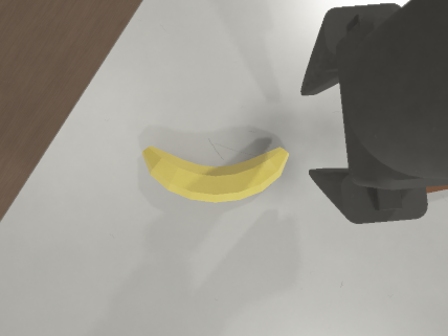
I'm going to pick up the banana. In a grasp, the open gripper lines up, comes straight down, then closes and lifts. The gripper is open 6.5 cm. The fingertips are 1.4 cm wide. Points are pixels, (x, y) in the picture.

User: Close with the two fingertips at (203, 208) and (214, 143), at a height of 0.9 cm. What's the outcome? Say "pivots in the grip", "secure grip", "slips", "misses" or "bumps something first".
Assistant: secure grip
